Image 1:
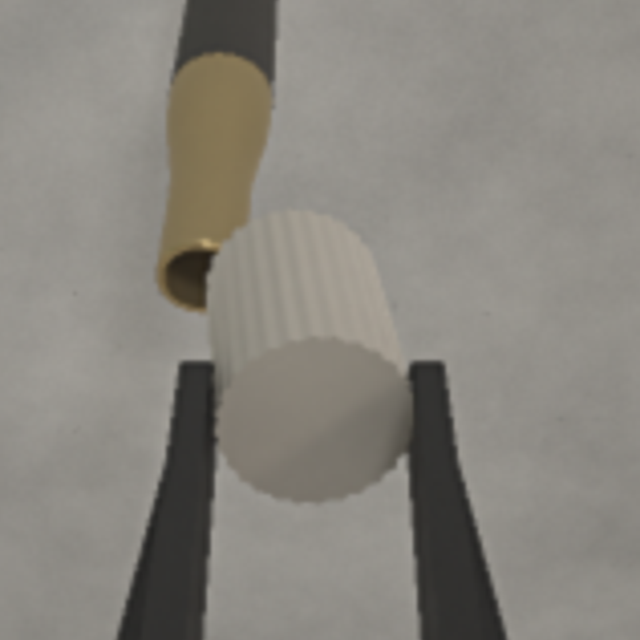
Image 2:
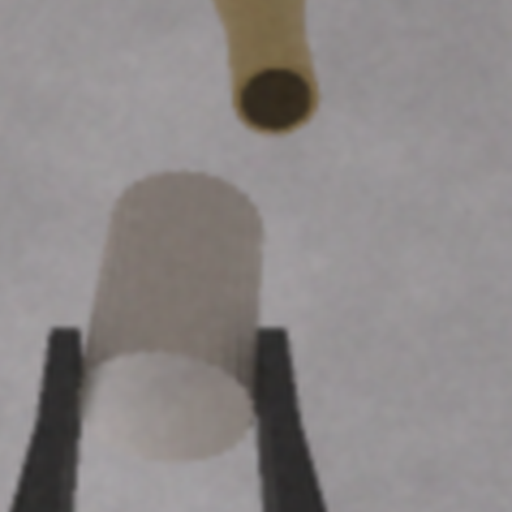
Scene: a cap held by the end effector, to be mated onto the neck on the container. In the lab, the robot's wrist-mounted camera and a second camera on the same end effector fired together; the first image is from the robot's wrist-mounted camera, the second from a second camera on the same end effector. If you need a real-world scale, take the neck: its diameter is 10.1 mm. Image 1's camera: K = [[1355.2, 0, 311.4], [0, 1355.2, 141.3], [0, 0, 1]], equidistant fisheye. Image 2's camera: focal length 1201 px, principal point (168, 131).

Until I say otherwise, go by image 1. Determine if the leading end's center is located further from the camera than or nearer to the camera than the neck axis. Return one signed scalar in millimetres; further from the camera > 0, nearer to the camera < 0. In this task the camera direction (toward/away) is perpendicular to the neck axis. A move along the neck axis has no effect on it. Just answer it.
-10
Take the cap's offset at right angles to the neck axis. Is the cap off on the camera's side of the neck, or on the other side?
the camera's side
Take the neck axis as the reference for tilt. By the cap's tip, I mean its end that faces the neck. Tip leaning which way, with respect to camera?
Away from the camera.
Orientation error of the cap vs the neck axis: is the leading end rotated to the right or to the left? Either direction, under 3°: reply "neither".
Left
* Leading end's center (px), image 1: (292, 286)
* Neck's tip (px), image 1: (200, 279)
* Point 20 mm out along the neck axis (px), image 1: (187, 400)
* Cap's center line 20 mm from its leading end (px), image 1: (311, 395)
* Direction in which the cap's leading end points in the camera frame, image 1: [-0.10, -0.38, 0.92]
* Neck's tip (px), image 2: (276, 99)
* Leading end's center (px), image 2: (186, 227)
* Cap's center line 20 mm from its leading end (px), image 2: (168, 373)
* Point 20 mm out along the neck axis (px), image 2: (291, 197)
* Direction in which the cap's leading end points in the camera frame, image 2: [0.10, -0.64, 0.76]
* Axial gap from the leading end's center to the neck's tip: 13 mm
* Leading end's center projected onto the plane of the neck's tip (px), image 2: (184, 164)
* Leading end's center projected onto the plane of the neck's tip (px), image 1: (293, 213)
